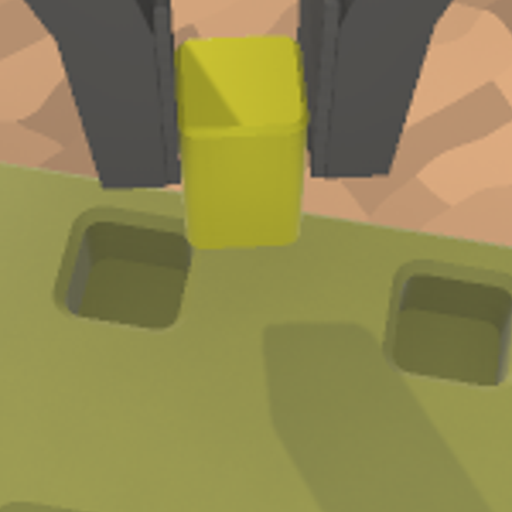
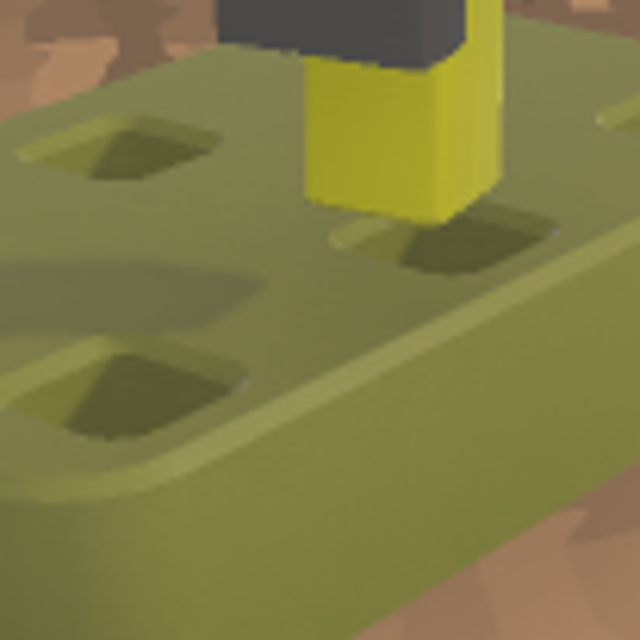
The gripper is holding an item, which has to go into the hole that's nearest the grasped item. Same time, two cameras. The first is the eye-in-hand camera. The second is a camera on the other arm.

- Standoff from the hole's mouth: 9 mm
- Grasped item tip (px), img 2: (402, 193)
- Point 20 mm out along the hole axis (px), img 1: (117, 174)
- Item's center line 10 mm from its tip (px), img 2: (403, 85)
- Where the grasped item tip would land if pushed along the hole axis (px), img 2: (405, 291)
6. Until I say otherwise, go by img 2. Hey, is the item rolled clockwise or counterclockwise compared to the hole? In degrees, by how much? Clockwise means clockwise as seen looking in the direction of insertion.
Counterclockwise, 14 deg
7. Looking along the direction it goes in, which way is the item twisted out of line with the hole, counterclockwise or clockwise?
It's twisted 14° counterclockwise out of line.
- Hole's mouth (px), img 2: (443, 232)
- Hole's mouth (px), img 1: (129, 268)
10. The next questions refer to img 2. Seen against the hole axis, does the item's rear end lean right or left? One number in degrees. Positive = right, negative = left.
2
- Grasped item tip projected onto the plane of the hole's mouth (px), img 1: (239, 244)
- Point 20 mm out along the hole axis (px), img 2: (438, 28)
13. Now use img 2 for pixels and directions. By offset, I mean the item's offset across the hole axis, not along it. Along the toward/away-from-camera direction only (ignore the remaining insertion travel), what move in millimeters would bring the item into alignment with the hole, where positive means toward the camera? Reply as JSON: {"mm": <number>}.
{"mm": -14}
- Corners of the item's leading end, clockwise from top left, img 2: (306, 204), (369, 161), (497, 183), (438, 228)
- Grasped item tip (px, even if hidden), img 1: (240, 203)
